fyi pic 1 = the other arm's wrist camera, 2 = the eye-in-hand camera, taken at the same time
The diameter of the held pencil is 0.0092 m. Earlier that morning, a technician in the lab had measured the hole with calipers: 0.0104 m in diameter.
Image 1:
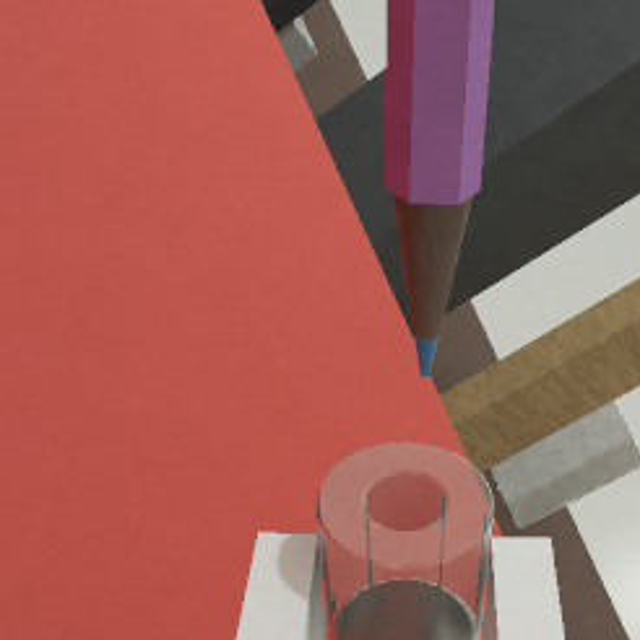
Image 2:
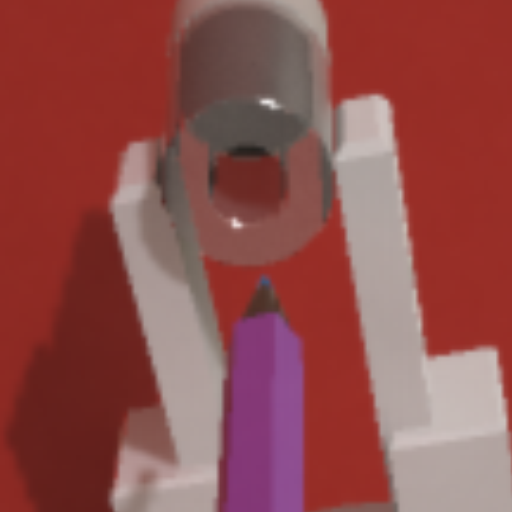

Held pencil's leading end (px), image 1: (424, 375)
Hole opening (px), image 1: (405, 499)
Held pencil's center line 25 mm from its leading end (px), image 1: (435, 131)
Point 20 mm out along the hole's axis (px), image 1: (405, 372)
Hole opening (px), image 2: (247, 187)
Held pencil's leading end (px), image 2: (265, 279)
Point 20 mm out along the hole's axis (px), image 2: (246, 271)
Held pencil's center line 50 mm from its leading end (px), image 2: (260, 476)
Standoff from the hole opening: 20.6 mm
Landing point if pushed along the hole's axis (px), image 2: (265, 193)
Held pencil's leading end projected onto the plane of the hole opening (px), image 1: (421, 506)
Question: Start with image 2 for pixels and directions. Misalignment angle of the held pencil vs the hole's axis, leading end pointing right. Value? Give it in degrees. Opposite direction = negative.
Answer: 1
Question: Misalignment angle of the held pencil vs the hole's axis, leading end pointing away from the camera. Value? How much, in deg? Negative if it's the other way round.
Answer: 9
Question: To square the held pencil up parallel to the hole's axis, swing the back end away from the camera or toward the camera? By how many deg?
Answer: Away, 9°
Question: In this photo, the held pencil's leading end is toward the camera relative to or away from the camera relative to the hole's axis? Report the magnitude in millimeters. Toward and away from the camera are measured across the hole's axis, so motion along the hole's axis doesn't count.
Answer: Away, 0.7 mm
